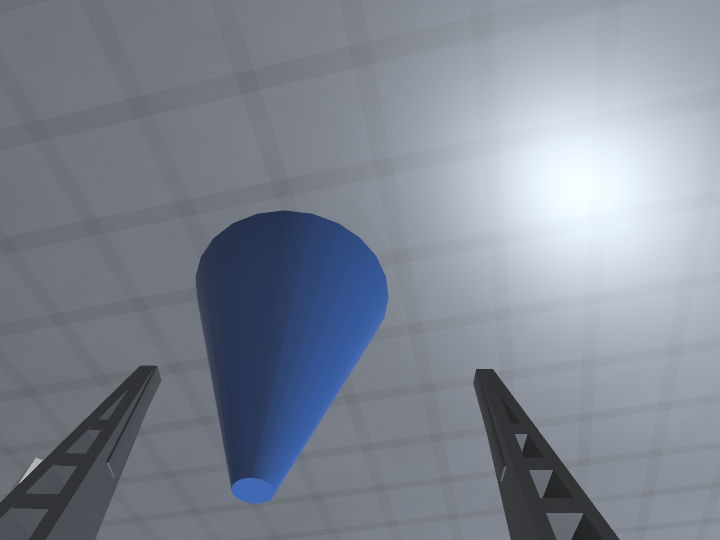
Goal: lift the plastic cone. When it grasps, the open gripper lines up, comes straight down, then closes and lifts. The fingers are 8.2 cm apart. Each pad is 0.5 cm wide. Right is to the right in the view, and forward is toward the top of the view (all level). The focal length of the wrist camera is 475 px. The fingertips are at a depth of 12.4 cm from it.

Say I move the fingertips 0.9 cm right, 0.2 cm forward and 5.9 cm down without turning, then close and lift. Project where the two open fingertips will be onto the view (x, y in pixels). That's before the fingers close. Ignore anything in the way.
(239, 251) and (466, 254)

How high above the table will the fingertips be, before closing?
1.2 cm

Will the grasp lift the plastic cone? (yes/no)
no
